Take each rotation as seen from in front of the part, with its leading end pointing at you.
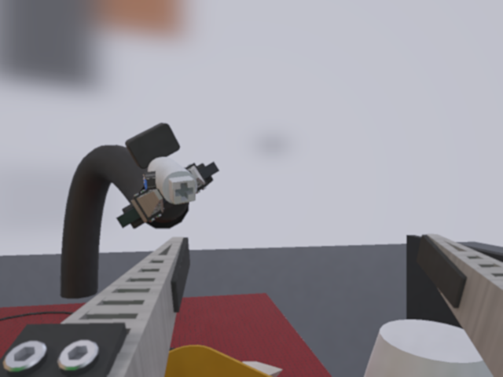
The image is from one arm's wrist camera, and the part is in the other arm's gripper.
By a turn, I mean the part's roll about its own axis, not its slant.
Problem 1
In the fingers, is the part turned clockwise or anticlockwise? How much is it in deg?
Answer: clockwise, 23°
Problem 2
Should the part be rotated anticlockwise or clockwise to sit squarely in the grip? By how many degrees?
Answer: anticlockwise, 23°
